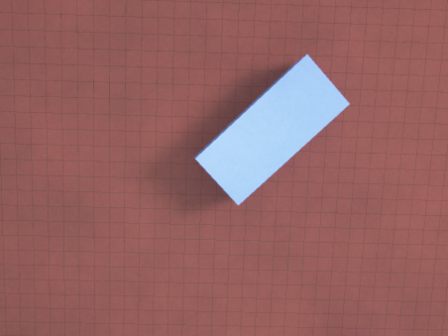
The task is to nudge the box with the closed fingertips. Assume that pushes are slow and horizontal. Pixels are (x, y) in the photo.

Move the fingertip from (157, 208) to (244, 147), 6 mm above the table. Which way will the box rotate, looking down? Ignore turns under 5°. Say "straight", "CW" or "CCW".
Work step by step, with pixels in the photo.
In the photo, it goes mostly right.
The center of mass is at (267, 132).
The push's line passes through the center of mass.
Pushing right, through the center of mass, slides it with almost no turn.
Answer: straight
